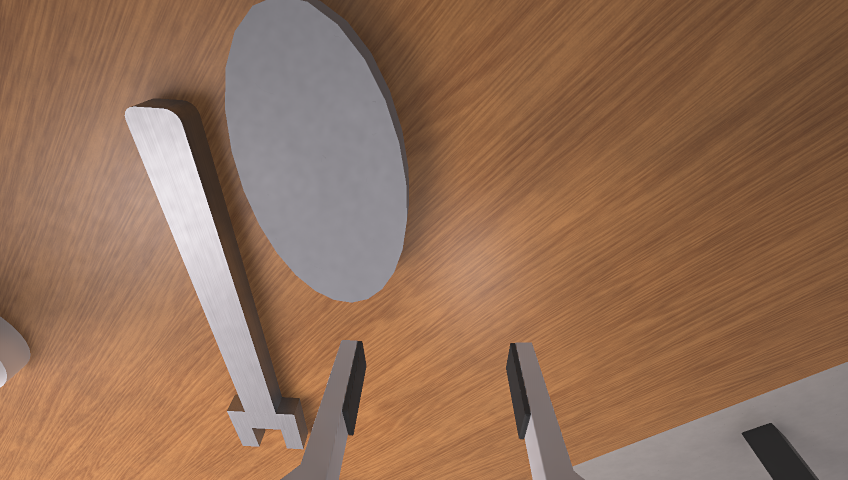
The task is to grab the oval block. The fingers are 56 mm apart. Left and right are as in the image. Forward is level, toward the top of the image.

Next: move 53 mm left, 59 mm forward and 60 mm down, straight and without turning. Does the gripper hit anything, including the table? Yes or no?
Yes
